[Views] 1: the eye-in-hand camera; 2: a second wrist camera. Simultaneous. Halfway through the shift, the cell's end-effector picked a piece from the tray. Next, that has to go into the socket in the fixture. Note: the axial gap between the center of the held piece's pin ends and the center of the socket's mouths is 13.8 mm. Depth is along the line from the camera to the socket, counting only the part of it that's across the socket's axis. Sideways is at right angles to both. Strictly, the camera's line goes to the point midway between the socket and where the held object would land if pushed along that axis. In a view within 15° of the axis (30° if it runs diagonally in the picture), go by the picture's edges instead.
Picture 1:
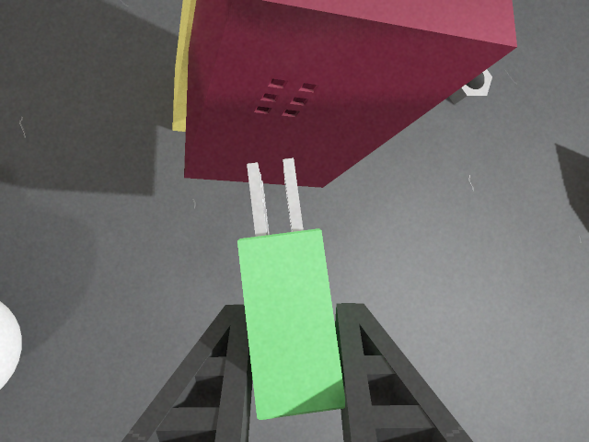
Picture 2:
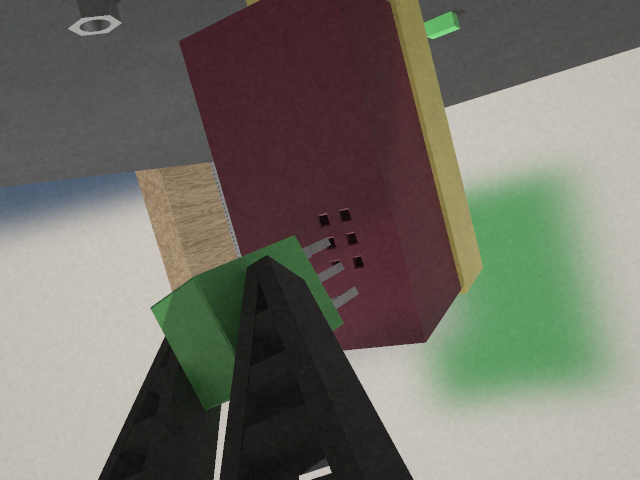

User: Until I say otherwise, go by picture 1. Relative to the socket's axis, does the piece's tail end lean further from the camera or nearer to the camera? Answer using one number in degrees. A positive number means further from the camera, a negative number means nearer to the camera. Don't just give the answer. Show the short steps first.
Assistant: If it were straight, the piece would be seen about 73° from end-on
It's seen about 74° from end-on
Its tail end leans 74 - 73 = 1° further from the camera, so its tip points nearer to the camera
Answer: 1
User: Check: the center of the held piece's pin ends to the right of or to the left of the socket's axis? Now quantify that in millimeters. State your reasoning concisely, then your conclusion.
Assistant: Tip at x=272, y=172, socket at x=284, y=99
Gap along the axis ≈ 13.8 mm
Pushed straight in, it lands at x=272, y=87
Its miss has a component of 12.7 px to the left
Scale that way ≈ 6.17 px/mm
Offset = 12.7 / 6.17 = 2.1 mm
Answer: left, 2.1 mm
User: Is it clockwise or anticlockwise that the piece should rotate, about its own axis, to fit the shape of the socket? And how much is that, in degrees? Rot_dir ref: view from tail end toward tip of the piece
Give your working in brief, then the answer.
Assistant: Across its tip, its midline runs from x=250, y=174 to x=293, y=169
Matched to the socket, that would run from x=250, y=172 to x=292, y=171
So it's rolled about 17° anticlockwise
Answer: clockwise, 17 deg
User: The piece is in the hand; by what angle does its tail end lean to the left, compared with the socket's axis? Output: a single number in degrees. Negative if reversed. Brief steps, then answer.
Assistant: Tip at x=272, y=172
30 mm back along its center line: x=297, y=375
If it were straight, that would be at x=272, y=377
The difference has a component of 25.5 px to the right
At about 7.09 px/mm, that's 25.5 / 7.09 = 3.6 mm
Its tail end leans asin(3.6 / 30) = 7° that way, so its tip points to the left
Answer: -7
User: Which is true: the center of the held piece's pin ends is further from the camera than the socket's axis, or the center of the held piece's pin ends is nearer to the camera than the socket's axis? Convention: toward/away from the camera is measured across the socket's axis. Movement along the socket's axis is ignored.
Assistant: nearer
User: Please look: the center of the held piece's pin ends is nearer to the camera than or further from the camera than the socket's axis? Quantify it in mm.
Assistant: nearer, 4.3 mm
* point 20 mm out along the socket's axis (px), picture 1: x=285, y=217
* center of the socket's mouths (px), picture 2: x=340, y=241
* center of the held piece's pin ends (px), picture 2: x=330, y=272
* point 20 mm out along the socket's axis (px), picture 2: x=294, y=265
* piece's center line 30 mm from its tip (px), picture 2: x=217, y=336
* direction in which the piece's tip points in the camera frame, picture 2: [0.53, -0.24, 0.81]
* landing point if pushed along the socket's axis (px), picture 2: x=357, y=254
